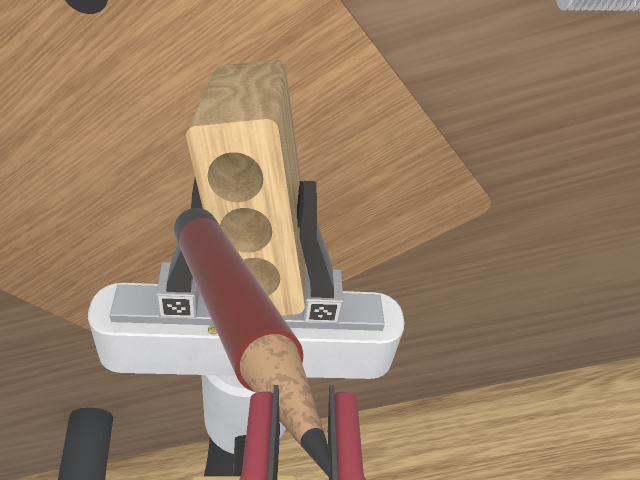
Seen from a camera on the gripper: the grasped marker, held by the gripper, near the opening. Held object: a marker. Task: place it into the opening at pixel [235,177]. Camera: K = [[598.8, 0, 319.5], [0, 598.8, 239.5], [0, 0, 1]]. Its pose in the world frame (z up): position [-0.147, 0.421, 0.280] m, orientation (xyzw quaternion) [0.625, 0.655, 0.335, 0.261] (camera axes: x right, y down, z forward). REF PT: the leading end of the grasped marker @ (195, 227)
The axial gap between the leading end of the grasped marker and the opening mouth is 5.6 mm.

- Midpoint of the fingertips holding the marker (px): (303, 408)
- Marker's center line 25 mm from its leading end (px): (208, 251)
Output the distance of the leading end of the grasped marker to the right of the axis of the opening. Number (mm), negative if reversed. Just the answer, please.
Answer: -8.8
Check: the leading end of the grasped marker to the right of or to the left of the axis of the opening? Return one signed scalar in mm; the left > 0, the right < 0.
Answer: 8.8
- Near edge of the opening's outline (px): (242, 153)
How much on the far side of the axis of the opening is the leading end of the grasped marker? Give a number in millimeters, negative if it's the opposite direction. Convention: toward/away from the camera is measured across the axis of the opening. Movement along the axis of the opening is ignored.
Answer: 20.9
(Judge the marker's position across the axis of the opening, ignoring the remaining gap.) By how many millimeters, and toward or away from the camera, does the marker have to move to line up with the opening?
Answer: 20.9 mm toward the camera.
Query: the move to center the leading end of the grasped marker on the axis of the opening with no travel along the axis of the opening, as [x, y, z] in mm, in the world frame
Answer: [-17.3, 14.0, -4.2]
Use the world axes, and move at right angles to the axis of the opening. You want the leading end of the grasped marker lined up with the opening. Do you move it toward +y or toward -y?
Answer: +y
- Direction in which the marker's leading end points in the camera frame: [-0.35, -0.32, 0.88]
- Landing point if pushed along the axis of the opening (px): (197, 219)
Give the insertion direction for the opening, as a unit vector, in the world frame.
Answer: [0.30, 0.09, -0.95]
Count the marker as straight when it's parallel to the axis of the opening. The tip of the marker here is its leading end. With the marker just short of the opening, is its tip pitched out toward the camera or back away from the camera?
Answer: Back away from the camera
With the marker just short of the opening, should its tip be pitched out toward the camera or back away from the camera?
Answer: Out toward the camera
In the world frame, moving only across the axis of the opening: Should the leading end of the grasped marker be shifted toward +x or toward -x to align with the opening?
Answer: -x
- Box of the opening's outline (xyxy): [207, 152, 263, 202]
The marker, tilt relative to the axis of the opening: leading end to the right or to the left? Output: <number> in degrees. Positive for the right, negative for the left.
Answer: -15
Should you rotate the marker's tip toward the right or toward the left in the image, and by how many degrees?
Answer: Toward the right, 15°
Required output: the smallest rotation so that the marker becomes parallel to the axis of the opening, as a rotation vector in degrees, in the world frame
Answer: [18, 13, 7]
